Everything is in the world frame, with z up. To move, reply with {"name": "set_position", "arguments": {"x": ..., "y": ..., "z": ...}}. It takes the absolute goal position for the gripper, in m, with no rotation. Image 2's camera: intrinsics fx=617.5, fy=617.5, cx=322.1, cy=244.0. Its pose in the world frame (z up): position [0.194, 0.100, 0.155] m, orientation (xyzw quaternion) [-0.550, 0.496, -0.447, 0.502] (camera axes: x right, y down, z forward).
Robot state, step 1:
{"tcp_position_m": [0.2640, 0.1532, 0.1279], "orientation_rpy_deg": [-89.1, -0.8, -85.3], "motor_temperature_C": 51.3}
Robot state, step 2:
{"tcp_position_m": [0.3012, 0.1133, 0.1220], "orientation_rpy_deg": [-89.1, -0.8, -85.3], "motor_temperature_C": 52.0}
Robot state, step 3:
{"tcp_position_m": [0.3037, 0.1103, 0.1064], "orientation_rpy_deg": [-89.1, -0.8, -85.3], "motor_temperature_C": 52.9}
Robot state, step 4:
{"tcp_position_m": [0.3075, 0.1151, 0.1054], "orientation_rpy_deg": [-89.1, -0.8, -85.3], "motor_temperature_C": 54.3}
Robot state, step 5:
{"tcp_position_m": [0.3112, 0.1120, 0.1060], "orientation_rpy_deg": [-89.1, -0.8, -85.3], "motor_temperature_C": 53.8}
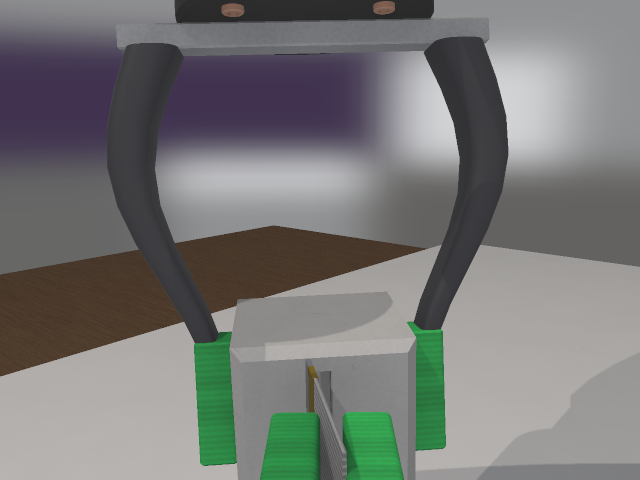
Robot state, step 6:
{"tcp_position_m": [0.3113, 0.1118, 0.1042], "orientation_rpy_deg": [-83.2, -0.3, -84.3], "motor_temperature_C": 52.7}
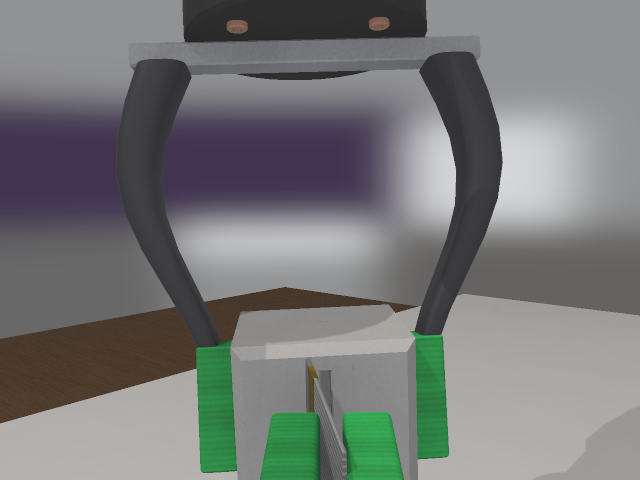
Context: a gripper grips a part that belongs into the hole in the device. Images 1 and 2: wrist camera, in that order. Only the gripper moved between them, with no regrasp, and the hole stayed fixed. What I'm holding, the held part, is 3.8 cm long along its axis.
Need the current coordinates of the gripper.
[0.3113, 0.1118, 0.1042]
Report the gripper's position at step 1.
[0.2640, 0.1532, 0.1279]
